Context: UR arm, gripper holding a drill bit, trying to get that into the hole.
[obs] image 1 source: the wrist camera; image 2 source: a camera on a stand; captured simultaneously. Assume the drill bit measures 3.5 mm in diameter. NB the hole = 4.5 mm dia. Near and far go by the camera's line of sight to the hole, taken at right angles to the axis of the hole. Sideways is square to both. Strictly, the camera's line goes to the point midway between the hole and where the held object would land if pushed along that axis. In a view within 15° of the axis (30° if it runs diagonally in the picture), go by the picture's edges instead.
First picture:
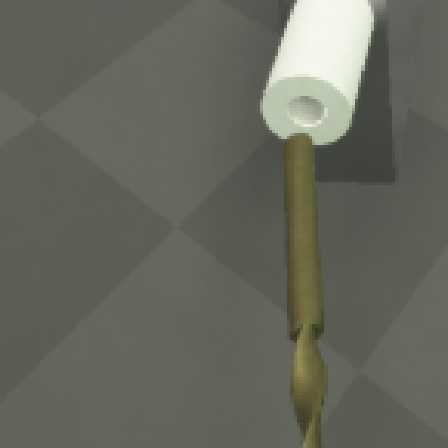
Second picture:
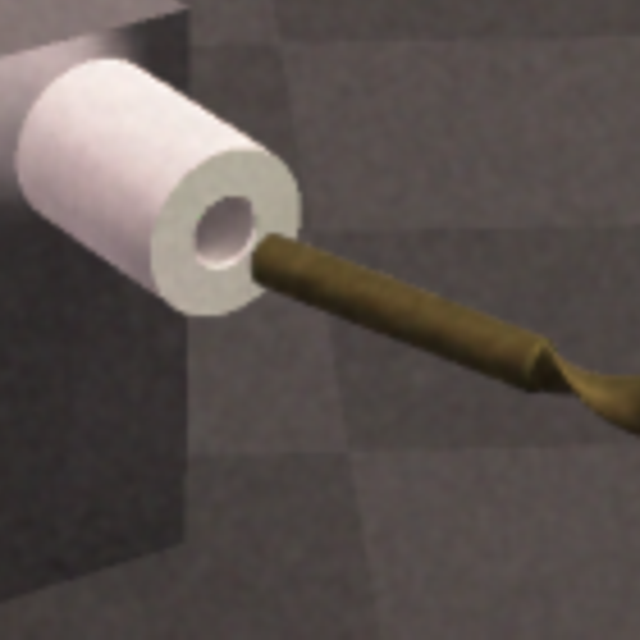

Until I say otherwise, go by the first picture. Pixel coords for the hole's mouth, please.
[306, 111]
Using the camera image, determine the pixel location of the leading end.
[297, 141]
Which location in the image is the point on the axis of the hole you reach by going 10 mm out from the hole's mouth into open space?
[285, 184]
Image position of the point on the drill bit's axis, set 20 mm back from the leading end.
[305, 312]
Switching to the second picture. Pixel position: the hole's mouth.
[225, 232]
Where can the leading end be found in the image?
[263, 257]
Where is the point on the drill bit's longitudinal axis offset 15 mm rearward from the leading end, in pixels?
[452, 331]
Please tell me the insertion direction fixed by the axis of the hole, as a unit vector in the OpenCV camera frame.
[-0.56, -0.27, 0.78]
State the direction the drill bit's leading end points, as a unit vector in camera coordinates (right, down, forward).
[-0.77, -0.22, 0.59]
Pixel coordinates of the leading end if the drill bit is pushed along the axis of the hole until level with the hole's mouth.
[225, 232]
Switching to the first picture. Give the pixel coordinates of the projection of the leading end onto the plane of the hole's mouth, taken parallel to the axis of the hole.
[306, 111]
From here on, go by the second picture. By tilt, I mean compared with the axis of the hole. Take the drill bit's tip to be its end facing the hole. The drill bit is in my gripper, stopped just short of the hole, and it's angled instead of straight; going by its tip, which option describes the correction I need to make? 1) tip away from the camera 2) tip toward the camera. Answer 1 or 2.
1
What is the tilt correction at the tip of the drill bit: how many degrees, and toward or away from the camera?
13° away from the camera
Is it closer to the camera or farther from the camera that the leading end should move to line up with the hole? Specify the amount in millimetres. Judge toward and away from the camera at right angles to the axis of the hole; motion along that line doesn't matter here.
0.0 mm
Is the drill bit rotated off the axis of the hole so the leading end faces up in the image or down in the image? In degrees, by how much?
10 deg down
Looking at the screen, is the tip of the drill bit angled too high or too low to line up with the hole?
Too low
